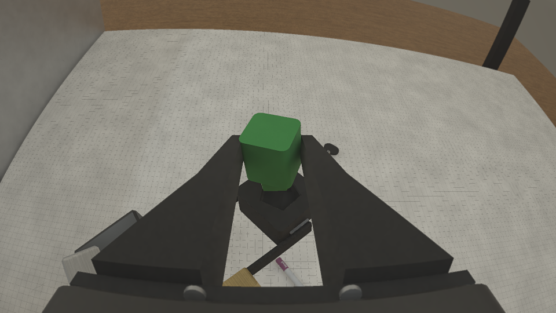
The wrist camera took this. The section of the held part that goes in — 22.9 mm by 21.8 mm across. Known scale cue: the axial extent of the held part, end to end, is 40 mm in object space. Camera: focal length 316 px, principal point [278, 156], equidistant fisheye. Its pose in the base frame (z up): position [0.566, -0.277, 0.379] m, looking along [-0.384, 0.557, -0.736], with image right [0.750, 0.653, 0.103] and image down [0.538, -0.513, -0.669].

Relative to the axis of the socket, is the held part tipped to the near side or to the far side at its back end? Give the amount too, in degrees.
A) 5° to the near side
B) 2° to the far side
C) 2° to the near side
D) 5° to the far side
D

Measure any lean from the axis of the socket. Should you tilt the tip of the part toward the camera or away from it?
away

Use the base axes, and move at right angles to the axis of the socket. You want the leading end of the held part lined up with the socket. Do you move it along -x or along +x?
+x

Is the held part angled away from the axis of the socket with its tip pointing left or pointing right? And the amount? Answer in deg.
Right, 5°

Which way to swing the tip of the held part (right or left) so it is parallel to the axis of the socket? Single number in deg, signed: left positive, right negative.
5

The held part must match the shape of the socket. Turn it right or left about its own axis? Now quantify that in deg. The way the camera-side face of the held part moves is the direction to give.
Left, 25°

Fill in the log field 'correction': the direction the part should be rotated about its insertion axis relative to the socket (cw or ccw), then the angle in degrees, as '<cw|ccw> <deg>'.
cw 25

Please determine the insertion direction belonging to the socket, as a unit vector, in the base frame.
[0.03, 0.11, -0.99]

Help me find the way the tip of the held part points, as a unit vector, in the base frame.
[0.14, 0.09, -0.99]

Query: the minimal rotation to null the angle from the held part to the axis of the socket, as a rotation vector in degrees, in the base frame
[1, 7, 1]

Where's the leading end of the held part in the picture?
[275, 179]

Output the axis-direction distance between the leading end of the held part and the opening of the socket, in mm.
16.3 mm

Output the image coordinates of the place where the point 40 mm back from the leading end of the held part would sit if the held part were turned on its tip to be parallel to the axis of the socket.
[276, 135]

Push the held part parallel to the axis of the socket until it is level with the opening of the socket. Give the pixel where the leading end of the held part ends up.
[275, 192]
